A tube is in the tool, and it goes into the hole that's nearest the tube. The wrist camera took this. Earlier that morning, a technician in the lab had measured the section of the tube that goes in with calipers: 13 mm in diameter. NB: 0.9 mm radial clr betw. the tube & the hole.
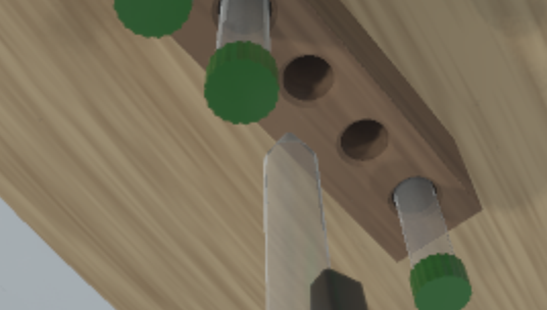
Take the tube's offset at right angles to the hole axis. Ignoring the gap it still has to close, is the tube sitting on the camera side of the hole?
No

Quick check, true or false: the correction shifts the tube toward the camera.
True

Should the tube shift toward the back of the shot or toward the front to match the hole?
Toward the front

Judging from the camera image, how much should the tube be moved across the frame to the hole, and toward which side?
7 mm toward the right

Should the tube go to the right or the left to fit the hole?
It should go to the right.
